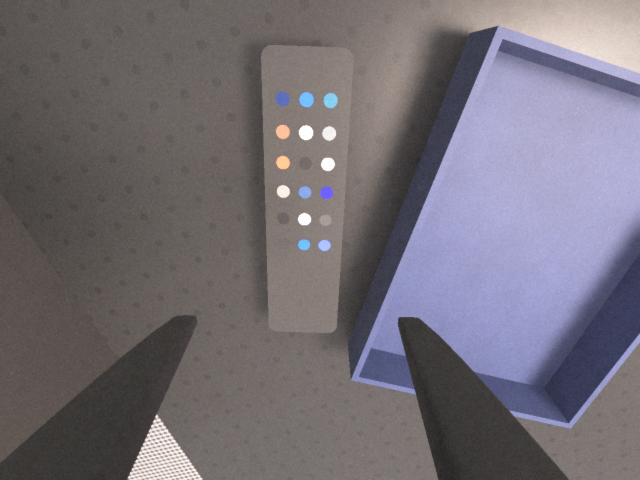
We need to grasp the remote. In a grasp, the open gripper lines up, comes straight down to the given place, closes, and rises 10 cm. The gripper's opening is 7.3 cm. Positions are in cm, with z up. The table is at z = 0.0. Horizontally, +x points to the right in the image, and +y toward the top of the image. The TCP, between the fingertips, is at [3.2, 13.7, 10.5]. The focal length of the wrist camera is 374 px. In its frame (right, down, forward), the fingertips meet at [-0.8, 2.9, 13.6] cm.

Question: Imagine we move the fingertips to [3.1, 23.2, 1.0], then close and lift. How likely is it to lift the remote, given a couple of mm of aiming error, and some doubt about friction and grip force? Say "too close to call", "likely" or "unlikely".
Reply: unlikely

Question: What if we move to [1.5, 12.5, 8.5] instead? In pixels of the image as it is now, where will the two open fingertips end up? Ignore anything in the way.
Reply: [175, 313] and [346, 314]
